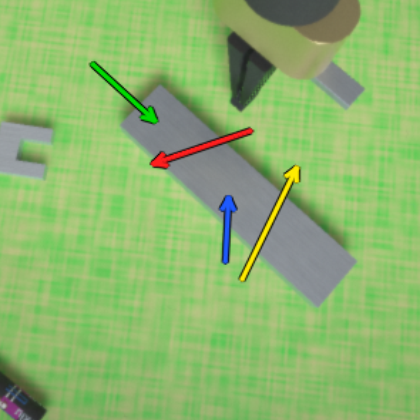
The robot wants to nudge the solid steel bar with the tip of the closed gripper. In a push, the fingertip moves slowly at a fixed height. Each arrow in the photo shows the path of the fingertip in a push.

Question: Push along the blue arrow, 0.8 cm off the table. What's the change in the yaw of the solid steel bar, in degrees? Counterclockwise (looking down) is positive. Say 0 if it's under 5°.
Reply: 0
